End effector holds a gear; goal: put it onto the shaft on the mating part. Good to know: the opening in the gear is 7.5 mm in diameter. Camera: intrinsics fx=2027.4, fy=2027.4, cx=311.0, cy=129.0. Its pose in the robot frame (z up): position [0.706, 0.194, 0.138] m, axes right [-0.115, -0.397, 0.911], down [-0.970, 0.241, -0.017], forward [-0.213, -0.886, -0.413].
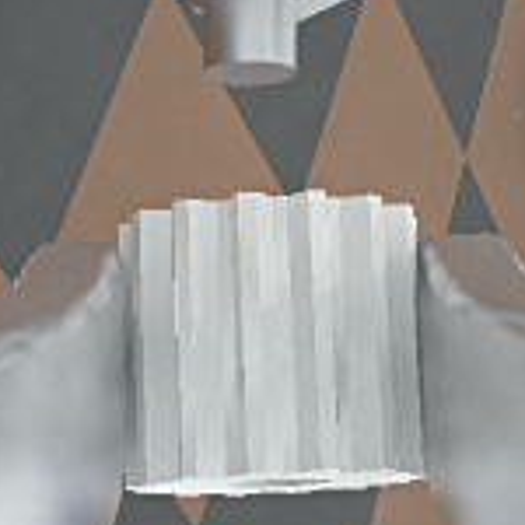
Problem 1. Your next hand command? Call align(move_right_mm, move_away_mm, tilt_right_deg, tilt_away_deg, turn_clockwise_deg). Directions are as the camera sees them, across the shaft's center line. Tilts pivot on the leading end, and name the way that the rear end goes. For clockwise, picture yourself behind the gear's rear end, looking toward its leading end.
align(-1.1, 1.7, -1, 0, 0)

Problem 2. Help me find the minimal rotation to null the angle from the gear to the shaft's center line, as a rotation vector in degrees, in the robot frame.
[-1, -1, -1]

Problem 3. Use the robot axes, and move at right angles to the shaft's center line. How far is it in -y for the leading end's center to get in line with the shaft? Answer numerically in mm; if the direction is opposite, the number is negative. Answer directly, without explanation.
1

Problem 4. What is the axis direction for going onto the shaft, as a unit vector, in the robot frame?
[0.89, -0.44, -0.10]

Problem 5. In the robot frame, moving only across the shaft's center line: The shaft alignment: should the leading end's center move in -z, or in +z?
-z

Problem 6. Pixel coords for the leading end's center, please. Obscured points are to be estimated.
[267, 222]

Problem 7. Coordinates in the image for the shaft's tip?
[249, 73]

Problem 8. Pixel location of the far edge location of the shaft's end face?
[250, 85]

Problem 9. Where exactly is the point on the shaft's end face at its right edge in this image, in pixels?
[296, 72]

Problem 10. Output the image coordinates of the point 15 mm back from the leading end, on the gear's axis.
[276, 429]

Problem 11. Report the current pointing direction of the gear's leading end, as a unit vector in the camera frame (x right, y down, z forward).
[-0.05, -0.97, 0.24]

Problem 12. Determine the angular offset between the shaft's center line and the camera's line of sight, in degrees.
75 degrees

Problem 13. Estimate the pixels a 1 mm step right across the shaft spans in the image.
13.3

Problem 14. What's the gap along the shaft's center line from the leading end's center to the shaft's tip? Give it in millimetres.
12 mm

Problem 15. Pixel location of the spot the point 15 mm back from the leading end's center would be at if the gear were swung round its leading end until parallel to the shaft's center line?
[272, 429]
